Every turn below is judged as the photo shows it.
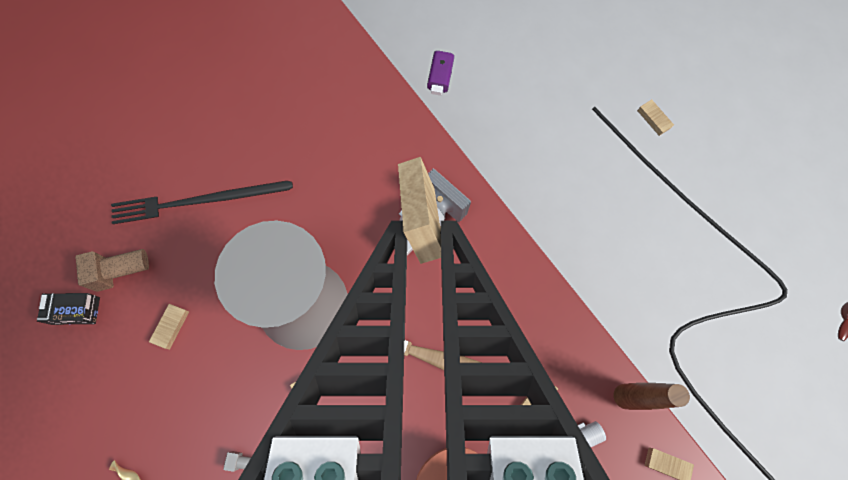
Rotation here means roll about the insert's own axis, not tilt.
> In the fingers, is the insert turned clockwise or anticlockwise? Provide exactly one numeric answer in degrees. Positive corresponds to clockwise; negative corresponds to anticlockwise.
-19
